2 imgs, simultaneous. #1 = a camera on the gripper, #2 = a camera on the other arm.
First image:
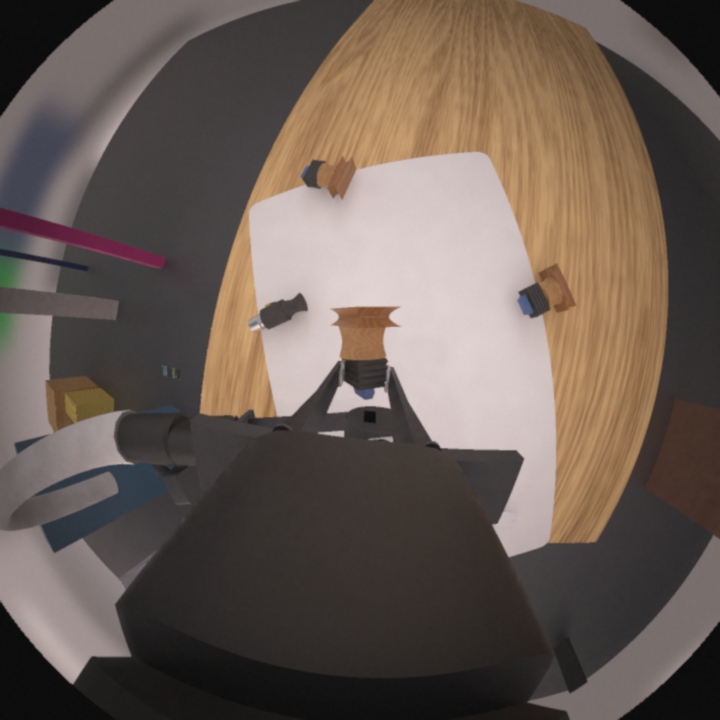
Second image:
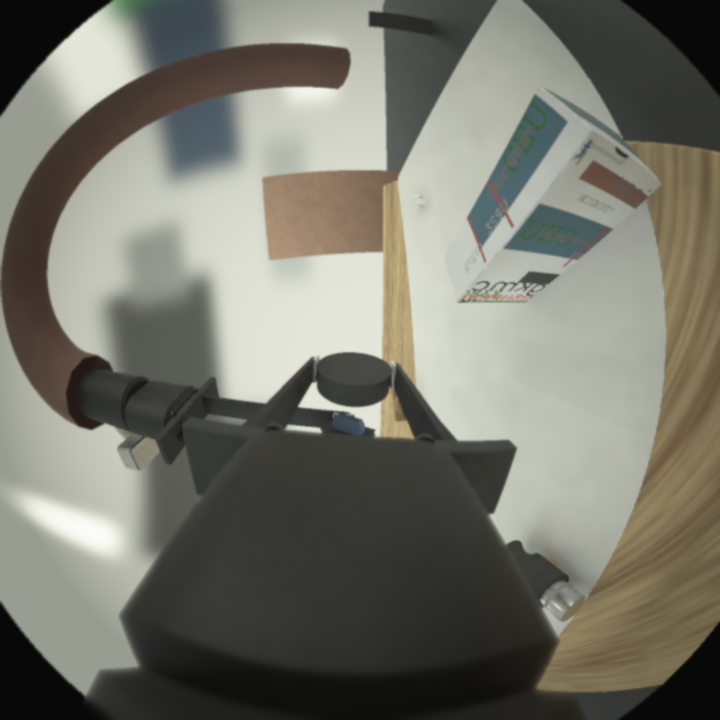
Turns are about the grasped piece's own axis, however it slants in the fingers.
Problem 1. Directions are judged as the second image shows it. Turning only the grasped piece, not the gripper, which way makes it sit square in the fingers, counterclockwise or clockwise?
counterclockwise

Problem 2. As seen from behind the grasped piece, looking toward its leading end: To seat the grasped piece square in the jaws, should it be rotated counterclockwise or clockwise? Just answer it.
clockwise

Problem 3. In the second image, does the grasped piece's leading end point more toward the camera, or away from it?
toward

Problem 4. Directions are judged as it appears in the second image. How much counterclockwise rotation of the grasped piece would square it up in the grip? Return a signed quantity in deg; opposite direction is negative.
26
